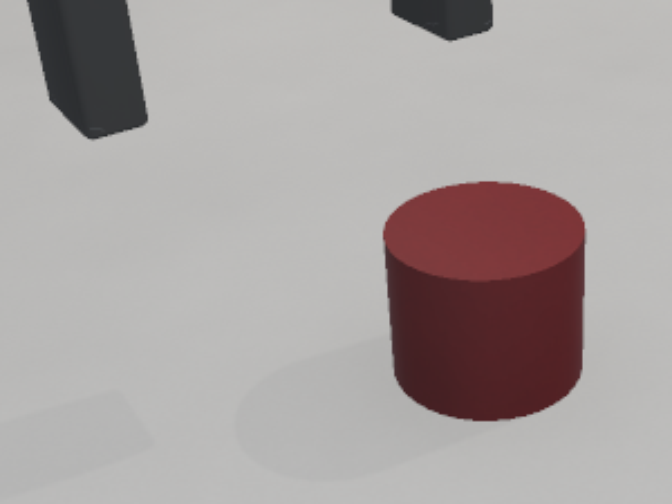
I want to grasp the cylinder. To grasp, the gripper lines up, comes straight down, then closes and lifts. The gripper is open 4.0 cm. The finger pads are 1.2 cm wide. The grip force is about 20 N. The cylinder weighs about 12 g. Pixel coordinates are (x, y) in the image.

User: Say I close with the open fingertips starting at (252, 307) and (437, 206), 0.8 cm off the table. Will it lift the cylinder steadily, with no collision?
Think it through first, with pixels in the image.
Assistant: Way in: clear.
Between the pads: nothing. They close 0.9 cm to the side of it.
Answer: No.
